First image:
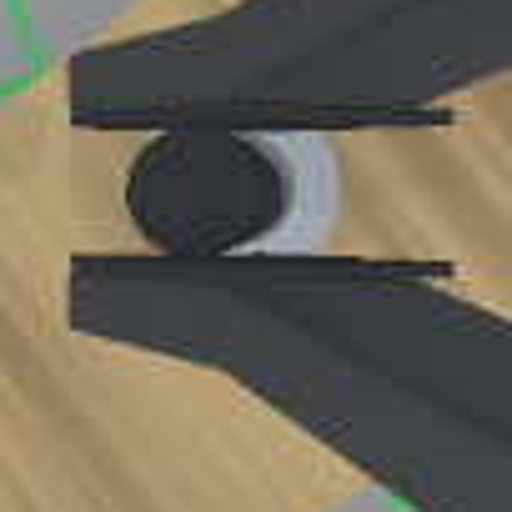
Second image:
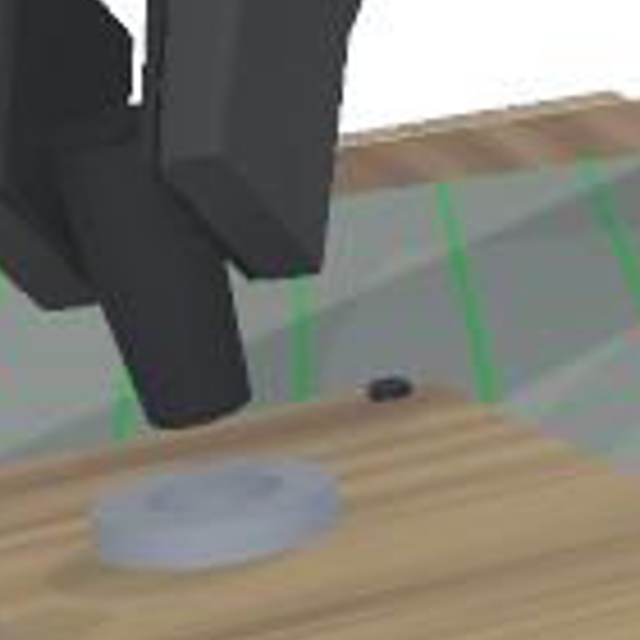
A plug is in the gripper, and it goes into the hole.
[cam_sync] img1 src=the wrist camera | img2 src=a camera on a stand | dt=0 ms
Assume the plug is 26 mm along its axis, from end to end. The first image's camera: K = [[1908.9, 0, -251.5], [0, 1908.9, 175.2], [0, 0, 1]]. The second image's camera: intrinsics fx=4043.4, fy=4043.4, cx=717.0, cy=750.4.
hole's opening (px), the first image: (235, 188)
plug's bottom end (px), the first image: (239, 192)
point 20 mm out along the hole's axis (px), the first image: (233, 200)
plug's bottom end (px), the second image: (199, 407)
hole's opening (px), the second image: (212, 492)
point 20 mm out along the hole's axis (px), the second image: (176, 272)
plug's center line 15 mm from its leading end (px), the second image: (152, 249)
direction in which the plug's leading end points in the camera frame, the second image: [0.21, 0.87, 0.44]
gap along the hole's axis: 7.8 mm
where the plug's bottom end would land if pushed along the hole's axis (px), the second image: (213, 491)
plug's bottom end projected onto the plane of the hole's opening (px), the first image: (239, 187)
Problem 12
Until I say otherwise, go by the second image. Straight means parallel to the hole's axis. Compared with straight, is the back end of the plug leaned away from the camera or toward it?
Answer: Toward the camera
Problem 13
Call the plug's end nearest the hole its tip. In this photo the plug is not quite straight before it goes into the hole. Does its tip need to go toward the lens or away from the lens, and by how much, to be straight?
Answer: Toward the lens, 7°
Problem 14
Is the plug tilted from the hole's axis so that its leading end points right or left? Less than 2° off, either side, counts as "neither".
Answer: right
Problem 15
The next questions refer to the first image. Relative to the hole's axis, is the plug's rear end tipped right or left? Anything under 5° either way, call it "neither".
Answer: left
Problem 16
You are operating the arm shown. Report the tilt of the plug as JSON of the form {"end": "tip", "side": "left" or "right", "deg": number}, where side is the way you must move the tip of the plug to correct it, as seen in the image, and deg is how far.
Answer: {"end": "tip", "side": "left", "deg": 9}
